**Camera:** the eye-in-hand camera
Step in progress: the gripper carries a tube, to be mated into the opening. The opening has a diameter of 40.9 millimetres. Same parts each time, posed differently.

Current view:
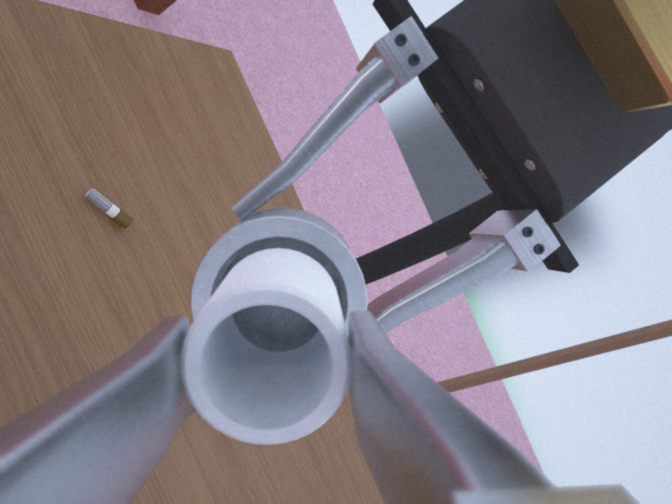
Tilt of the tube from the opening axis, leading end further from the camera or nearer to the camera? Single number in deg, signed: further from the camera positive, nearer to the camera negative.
0
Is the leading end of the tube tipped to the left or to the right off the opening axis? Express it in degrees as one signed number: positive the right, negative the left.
0
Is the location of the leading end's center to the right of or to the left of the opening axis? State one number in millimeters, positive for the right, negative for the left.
0
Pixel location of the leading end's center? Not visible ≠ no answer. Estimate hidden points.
[278, 307]

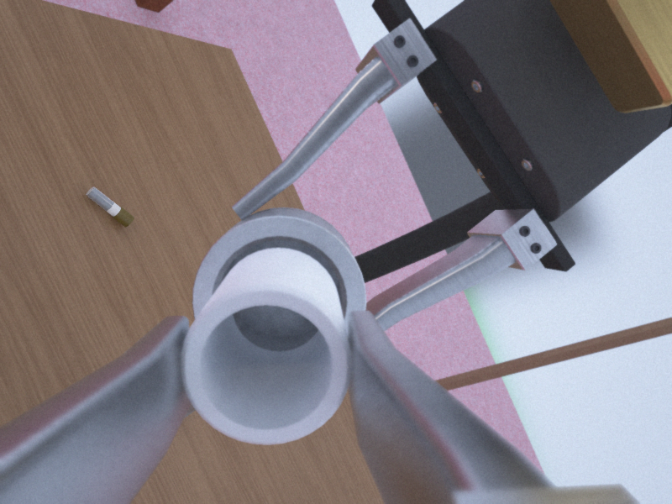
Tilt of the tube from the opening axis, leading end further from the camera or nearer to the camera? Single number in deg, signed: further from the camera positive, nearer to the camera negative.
0
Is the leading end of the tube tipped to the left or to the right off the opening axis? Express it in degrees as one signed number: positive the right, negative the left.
0
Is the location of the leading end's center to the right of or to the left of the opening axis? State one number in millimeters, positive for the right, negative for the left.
0
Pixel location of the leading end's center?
[279, 307]
